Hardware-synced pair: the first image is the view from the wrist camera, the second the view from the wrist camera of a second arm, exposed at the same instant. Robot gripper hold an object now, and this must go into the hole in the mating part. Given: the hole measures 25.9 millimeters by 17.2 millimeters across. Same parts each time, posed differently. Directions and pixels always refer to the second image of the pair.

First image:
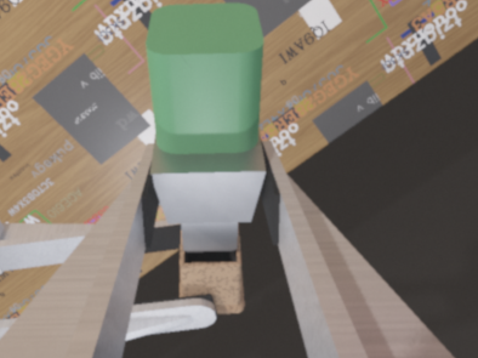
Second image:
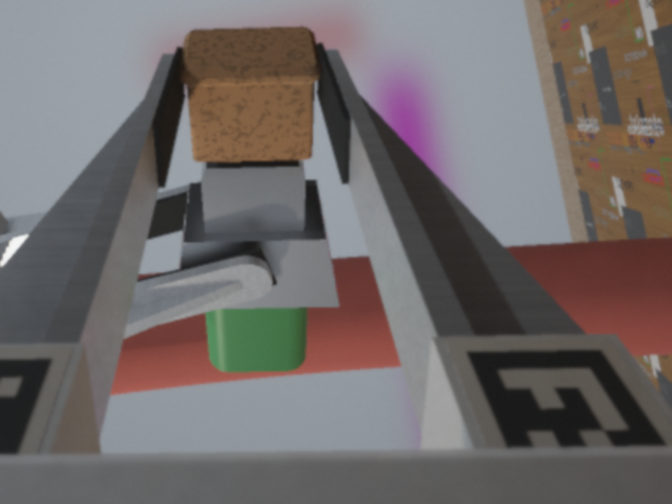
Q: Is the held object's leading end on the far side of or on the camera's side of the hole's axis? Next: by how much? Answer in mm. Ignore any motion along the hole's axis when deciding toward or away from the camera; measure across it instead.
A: 0 mm

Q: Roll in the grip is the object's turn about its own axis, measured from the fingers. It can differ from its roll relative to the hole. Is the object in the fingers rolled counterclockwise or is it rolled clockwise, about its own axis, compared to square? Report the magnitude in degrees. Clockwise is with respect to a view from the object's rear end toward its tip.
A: 0°

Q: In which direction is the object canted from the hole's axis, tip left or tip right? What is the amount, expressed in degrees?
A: 0°

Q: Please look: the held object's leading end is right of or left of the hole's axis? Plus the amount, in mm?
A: 0 mm

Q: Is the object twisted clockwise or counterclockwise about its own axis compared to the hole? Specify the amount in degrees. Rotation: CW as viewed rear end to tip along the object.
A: 0°

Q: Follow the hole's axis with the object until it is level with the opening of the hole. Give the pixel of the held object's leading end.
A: x=252, y=136

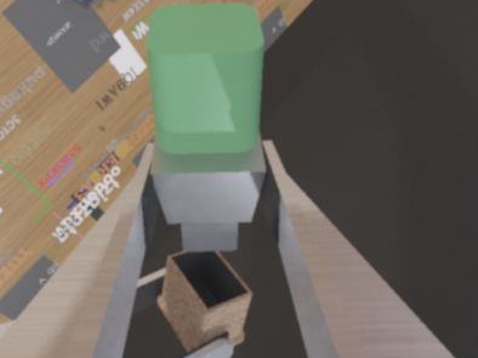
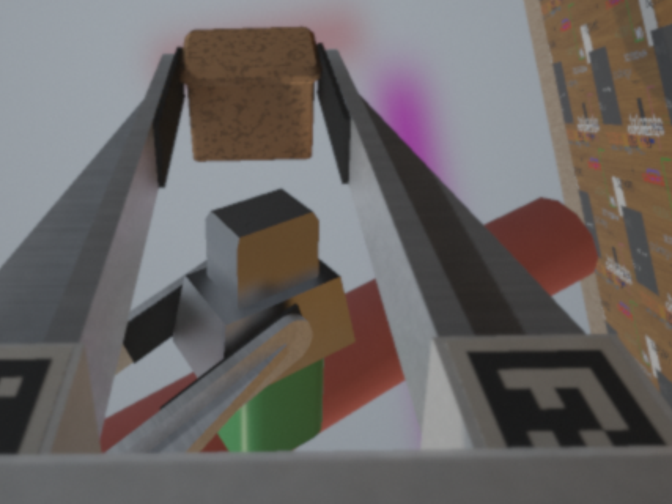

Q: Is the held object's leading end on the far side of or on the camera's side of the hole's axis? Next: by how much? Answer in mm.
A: 2 mm to the camera's side

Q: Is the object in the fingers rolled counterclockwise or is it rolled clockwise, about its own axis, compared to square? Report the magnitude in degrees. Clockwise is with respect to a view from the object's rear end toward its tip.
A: 0°

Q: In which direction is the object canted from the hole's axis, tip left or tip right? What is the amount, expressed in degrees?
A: 0°

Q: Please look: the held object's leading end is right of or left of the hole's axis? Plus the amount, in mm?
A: 2 mm right

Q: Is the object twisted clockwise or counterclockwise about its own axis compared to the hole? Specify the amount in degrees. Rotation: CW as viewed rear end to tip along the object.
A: 31° clockwise

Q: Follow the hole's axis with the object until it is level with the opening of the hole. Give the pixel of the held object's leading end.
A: x=260, y=142
